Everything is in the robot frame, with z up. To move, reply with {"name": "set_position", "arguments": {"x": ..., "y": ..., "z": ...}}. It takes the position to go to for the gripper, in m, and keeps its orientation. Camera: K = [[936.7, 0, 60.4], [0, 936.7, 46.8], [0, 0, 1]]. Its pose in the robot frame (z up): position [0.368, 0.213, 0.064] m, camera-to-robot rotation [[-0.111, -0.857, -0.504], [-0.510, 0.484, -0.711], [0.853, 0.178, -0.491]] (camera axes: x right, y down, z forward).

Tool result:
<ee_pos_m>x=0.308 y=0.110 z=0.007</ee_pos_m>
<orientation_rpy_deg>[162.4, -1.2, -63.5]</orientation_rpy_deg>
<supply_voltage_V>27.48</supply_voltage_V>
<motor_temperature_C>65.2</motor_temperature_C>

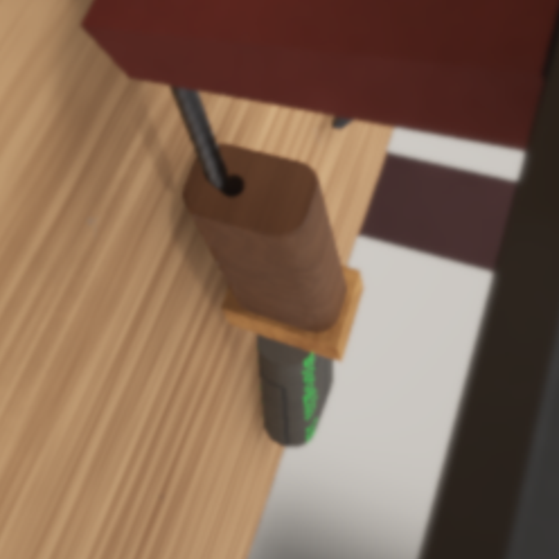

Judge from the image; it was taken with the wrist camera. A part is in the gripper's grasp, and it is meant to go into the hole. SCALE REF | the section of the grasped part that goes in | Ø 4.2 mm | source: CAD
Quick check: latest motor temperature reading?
65.2 C
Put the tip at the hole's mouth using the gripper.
{"name": "set_position", "arguments": {"x": 0.307, "y": 0.106, "z": 0.007}}
